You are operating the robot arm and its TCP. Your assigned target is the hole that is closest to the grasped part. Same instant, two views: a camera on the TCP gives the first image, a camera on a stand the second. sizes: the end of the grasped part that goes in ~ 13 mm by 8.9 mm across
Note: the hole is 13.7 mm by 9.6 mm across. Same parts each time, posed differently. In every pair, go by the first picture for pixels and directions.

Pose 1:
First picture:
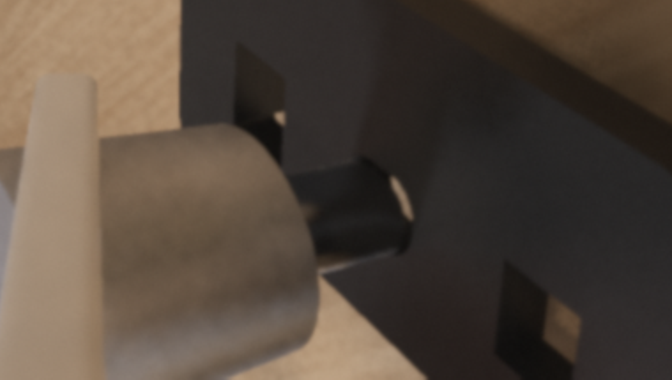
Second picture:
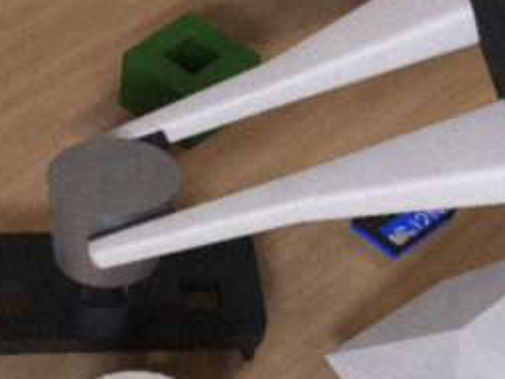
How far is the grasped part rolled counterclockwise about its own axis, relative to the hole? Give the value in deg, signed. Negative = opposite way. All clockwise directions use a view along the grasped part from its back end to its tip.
0
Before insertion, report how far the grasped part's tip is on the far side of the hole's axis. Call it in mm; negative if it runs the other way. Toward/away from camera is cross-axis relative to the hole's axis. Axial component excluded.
0.0
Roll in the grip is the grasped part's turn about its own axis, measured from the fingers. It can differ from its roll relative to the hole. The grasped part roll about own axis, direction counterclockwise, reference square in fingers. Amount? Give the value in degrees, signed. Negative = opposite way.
0

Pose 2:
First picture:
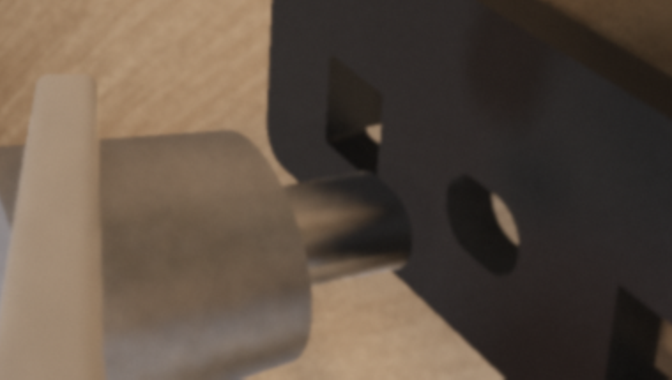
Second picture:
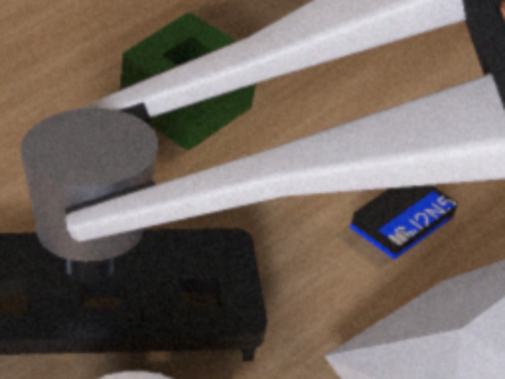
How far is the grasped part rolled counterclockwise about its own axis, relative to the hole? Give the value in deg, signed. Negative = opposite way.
0
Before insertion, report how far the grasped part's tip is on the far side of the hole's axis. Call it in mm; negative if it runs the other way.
2.9
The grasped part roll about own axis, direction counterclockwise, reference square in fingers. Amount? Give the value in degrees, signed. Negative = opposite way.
0

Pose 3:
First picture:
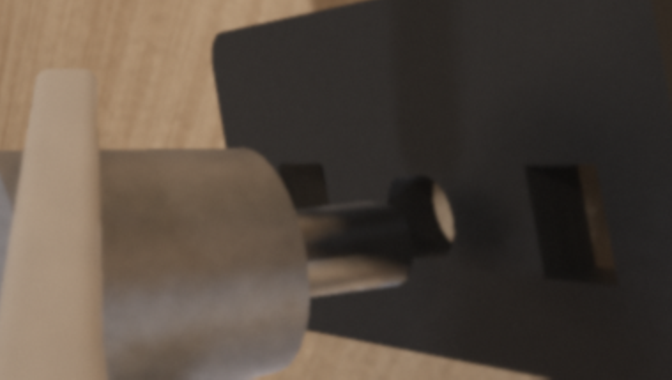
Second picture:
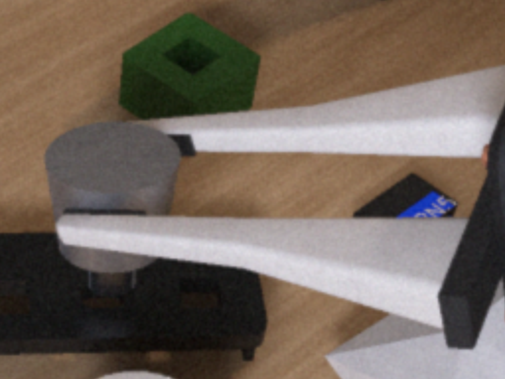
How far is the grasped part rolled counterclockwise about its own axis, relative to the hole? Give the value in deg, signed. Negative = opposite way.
-3
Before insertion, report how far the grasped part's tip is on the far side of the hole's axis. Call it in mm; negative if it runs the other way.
-1.5
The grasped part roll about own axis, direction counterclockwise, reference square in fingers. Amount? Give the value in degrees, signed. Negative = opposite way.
24

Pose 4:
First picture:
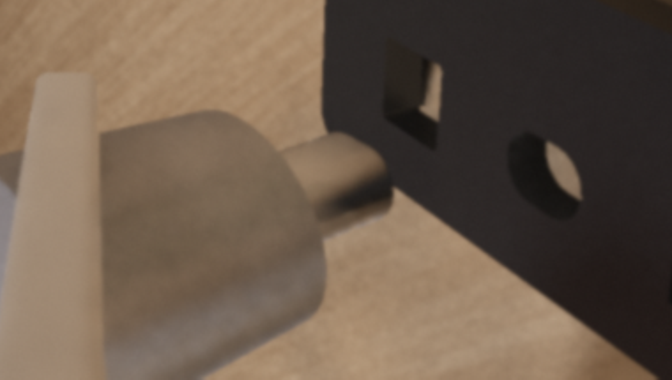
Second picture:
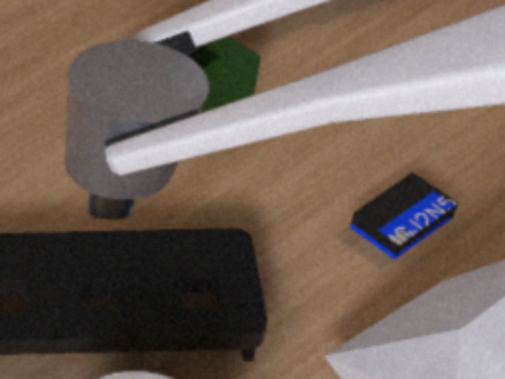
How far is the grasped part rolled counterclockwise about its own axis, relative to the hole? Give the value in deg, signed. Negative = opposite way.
2
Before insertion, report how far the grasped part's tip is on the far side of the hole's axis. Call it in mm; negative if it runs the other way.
-4.0
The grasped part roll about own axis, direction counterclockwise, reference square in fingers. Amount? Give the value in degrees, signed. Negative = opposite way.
5

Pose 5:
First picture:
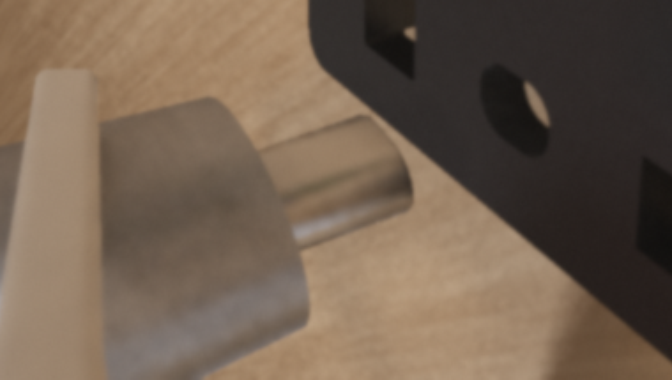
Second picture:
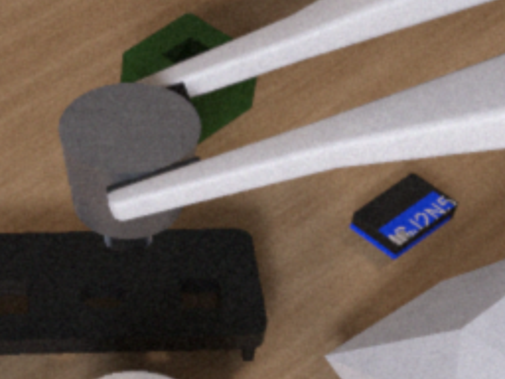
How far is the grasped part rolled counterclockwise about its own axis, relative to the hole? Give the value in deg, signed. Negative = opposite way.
-5
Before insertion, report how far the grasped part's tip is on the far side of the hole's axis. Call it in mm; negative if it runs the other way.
-5.8
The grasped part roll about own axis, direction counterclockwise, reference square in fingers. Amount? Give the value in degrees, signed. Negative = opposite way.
-6
